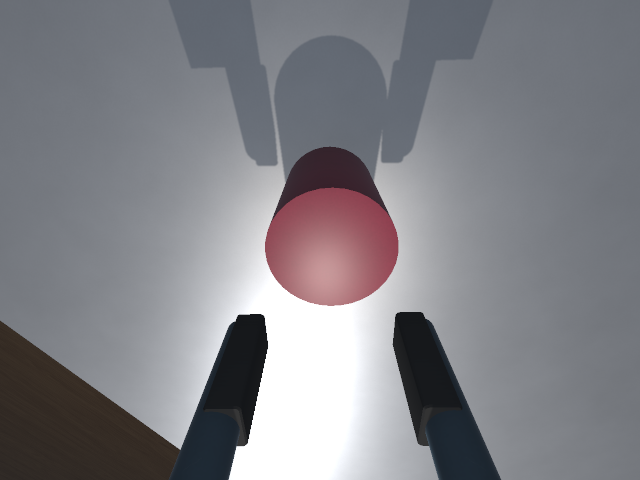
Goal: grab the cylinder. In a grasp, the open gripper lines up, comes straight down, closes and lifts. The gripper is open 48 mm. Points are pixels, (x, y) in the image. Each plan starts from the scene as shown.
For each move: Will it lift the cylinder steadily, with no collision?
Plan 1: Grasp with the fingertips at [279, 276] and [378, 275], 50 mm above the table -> No
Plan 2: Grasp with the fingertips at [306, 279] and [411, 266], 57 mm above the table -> No
